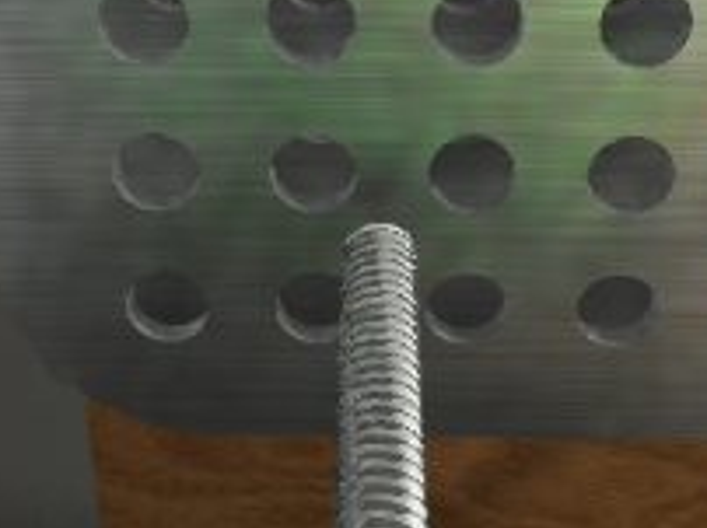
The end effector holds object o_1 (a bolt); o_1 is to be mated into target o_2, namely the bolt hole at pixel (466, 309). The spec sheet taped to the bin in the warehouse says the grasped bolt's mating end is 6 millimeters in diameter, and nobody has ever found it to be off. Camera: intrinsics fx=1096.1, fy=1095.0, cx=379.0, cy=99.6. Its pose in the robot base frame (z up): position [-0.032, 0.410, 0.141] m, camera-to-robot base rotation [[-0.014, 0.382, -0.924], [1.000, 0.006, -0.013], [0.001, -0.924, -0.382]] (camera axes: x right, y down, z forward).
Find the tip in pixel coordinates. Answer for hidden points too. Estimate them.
(379, 250)
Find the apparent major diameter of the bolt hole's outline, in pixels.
83 px
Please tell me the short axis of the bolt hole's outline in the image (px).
70 px
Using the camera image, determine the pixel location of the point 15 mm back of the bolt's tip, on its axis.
(379, 387)
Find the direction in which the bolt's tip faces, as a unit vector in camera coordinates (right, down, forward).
[0.00, -0.51, 0.86]
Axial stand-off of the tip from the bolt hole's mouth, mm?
7 mm
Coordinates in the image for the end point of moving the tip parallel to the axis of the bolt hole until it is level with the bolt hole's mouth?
(380, 206)
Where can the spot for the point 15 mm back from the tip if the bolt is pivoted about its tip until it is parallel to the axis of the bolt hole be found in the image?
(376, 362)
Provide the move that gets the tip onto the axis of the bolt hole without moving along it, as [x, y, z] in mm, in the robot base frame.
[0.0, 7.8, -10.5]
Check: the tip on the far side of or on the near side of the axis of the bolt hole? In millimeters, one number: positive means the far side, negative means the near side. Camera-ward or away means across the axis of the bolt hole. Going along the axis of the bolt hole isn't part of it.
-11
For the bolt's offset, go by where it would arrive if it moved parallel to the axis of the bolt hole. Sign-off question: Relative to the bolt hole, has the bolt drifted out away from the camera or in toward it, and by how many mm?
In toward the camera, 11 mm
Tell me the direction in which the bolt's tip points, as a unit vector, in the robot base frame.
[-0.99, -0.01, 0.15]
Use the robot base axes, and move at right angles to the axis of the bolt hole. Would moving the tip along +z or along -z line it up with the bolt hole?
-z
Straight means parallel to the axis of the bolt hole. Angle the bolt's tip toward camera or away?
away
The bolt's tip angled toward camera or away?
toward
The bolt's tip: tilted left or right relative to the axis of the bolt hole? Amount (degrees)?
0°
